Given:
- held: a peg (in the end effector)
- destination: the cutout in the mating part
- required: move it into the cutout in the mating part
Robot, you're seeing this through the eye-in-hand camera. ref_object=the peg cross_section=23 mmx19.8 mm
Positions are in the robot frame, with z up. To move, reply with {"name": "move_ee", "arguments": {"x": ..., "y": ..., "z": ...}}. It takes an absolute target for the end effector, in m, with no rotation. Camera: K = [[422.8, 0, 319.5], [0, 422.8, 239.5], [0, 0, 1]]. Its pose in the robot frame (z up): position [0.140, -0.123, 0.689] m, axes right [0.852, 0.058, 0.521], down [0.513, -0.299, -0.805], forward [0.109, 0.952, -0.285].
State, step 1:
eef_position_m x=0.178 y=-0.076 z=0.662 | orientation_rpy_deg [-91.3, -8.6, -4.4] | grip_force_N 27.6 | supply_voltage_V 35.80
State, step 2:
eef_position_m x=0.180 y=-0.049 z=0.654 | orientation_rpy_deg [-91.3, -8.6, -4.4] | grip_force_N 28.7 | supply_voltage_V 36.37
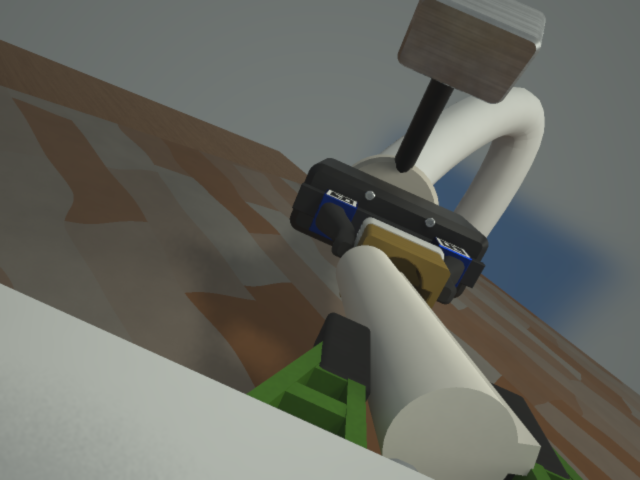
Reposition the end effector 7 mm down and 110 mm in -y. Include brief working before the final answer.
Now at x=0.180 y=-0.049 z=0.654
Move by x=0.000 y=-0.110 z=-0.007
x: 0.180 + 0.000 = 0.180
y: -0.049 - 0.110 = -0.159
z: 0.654 - 0.007 = 0.647
Answer: {"name": "move_ee", "arguments": {"x": 0.180, "y": -0.159, "z": 0.647}}
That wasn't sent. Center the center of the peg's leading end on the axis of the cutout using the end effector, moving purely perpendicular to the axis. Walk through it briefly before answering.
Now at x=0.180 y=-0.049 z=0.654
Move by x=0.012 y=-0.001 z=0.001
x: 0.180 + 0.012 = 0.192
y: -0.049 - 0.001 = -0.050
z: 0.654 + 0.001 = 0.655
Answer: {"name": "move_ee", "arguments": {"x": 0.192, "y": -0.050, "z": 0.655}}
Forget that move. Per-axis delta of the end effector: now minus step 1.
x=0.002 y=0.027 z=-0.008
